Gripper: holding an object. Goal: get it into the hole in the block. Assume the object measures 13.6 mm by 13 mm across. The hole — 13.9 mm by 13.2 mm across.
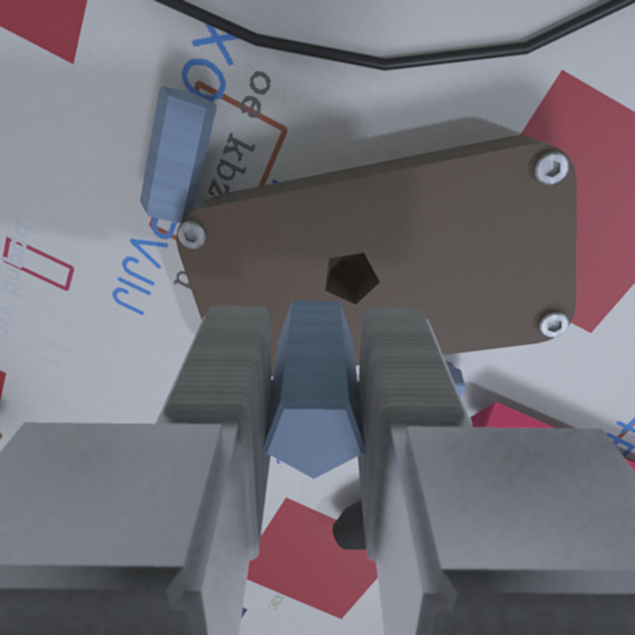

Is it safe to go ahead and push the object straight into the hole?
No. Tilt the object's tail end 6 degrees left, pivoting on its tip. Roll it 13 degrees counterclockwise, as seen from its tail end. Shift the object 5.1 mm right and 2.7 mm away from the camera. Then guide it straight in.
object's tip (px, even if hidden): x=315, y=328
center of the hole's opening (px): x=350, y=278
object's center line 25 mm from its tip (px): x=314, y=417
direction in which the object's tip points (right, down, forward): [0.00, -0.47, 0.89]
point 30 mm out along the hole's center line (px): x=342, y=334
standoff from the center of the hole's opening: 34.6 mm
